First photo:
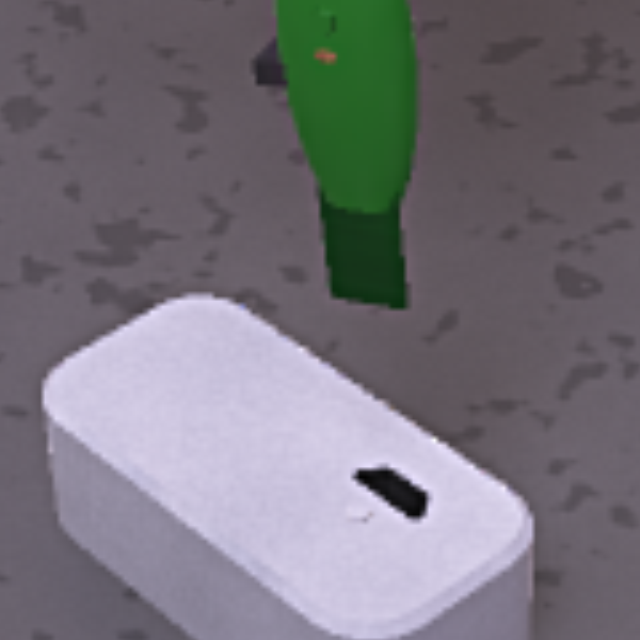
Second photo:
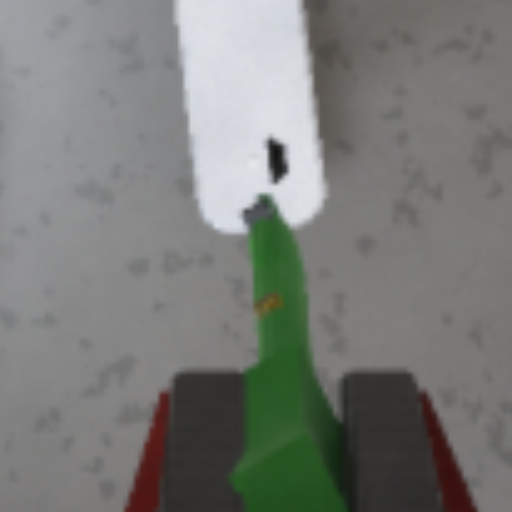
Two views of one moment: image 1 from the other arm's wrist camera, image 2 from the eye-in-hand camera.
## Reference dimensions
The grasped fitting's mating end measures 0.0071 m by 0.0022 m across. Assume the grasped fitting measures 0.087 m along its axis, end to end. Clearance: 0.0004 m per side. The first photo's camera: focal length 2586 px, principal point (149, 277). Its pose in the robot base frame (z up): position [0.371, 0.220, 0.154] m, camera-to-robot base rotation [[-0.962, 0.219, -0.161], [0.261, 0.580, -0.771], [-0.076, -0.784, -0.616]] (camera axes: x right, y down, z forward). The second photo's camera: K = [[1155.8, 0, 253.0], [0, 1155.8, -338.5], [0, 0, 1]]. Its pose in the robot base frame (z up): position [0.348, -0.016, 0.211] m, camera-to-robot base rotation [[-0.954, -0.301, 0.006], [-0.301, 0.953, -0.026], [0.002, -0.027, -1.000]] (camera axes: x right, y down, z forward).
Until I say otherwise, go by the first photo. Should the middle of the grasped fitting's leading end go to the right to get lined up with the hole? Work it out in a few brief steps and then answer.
Tip at (374, 297), hole at (396, 489)
Gap along the axis ≈ 21.7 mm
Pushed straight in, it lands at (380, 492)
Its miss has a component of 16.0 px to the left
Scale that way ≈ 11.58 px/mm
Offset = 16.0 / 11.58 = 1.4 mm
Final answer: yes
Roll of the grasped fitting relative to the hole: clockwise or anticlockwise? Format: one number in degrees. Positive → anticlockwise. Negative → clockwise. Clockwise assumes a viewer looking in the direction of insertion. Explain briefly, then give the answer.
Across its tip, its midline runs from (336, 290) to (412, 304)
Matched to the hole, that would run from (346, 283) to (403, 312)
So it's rolled about 21° anticlockwise
Final answer: 21
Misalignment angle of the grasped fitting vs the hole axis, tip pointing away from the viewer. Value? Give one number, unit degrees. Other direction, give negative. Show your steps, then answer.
Tip at (374, 297)
20 mm back along its center line: (350, 80)
If it were straight, that would be at (368, 94)
The difference has a component of 16.5 px away from the viewer
At about 7.29 px/mm, that's 16.5 / 7.29 = 2.3 mm
Its back end leans asin(2.3 / 20) = 7° that way, so its tip points toward the viewer
Final answer: -7
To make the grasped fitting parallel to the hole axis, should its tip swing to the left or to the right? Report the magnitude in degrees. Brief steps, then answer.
Tip at (374, 297)
20 mm back along its center line: (350, 80)
If it were straight, that would be at (368, 94)
The difference has a component of 18.3 px to the left
At about 13.0 px/mm, that's 18.3 / 13.0 = 1.4 mm
Its back end leans asin(1.4 / 20) = 4° that way, so its tip points to the right
Final answer: left, 4°
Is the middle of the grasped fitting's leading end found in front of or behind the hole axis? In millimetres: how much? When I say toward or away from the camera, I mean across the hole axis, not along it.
in front, 0.3 mm
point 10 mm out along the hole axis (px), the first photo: (394, 402)
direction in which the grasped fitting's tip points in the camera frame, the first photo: [0.14, 0.85, 0.52]
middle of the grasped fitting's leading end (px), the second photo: (272, 210)
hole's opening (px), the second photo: (277, 160)
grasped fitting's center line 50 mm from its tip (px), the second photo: (284, 340)
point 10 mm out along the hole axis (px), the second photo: (279, 183)
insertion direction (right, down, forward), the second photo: [0.00, 0.03, 1.00]
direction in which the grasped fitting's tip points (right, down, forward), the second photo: [-0.01, 0.16, 0.99]
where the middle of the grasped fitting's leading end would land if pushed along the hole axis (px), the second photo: (270, 157)
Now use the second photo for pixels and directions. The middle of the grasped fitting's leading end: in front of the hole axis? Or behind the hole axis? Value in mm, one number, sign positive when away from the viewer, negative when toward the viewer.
-0.6
